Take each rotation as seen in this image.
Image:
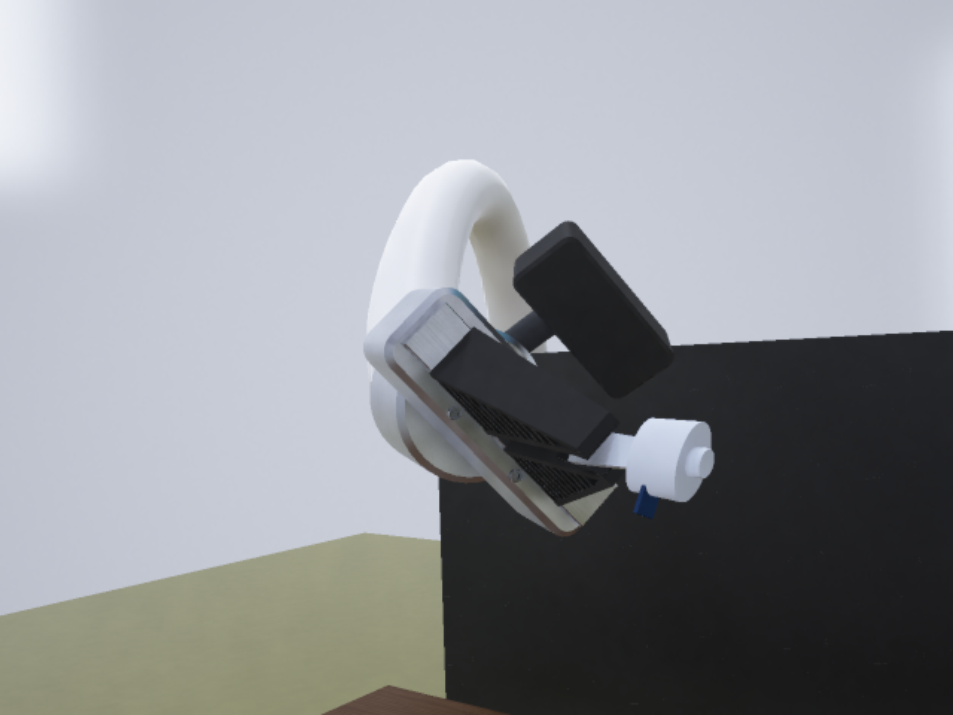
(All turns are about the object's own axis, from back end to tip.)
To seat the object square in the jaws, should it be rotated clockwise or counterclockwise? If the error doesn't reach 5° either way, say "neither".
clockwise
